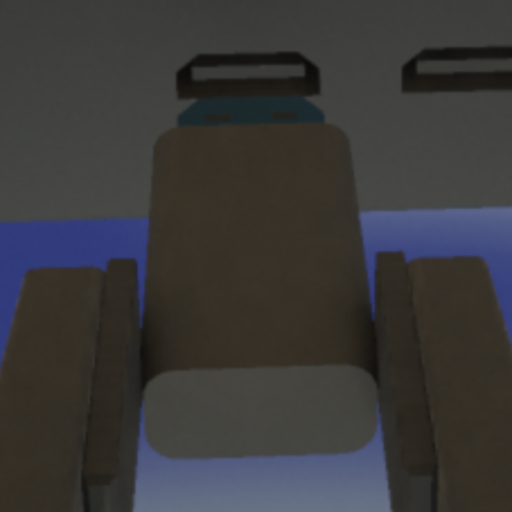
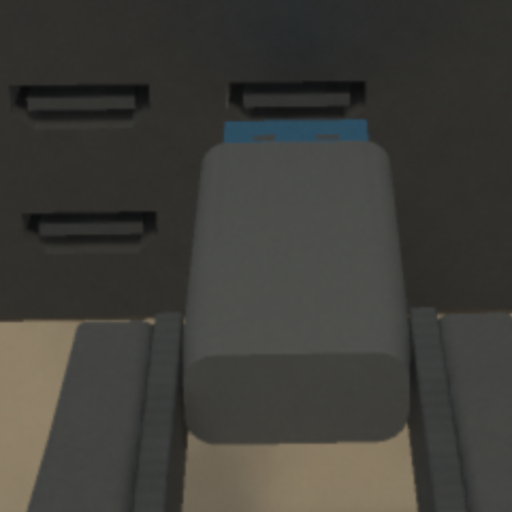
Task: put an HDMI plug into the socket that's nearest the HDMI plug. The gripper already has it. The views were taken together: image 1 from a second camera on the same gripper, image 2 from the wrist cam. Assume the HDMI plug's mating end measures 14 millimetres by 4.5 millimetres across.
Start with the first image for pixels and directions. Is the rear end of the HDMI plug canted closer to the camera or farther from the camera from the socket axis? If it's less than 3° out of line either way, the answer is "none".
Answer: none
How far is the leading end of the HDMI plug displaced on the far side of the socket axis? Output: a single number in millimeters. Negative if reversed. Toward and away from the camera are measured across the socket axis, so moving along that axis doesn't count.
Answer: 0
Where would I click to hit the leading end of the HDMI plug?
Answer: [250, 116]
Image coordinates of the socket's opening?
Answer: [248, 75]
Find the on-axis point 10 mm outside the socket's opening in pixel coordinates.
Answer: [249, 121]
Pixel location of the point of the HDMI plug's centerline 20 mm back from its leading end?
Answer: [254, 224]
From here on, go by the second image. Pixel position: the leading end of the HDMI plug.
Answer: [296, 140]
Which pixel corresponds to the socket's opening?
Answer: [296, 103]
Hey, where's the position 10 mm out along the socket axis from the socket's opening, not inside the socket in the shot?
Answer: [297, 144]
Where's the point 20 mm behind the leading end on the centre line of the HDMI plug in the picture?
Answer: [296, 233]
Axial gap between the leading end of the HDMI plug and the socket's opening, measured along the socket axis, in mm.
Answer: 9 mm
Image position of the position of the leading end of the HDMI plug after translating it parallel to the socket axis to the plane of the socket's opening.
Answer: [295, 103]
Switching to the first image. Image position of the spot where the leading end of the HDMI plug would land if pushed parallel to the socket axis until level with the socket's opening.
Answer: [249, 75]
